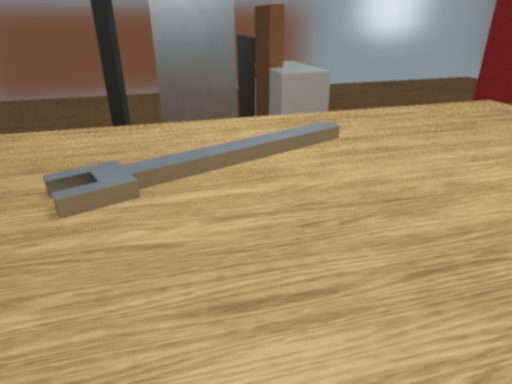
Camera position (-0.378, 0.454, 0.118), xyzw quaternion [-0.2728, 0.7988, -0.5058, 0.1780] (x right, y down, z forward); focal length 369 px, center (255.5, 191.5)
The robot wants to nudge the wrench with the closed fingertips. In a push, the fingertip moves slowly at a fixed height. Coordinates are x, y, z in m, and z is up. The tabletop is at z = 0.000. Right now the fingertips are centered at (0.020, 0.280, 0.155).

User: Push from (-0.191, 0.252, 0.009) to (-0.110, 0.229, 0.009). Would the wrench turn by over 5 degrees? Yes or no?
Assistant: Yes

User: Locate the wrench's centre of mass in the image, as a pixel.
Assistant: (210, 158)
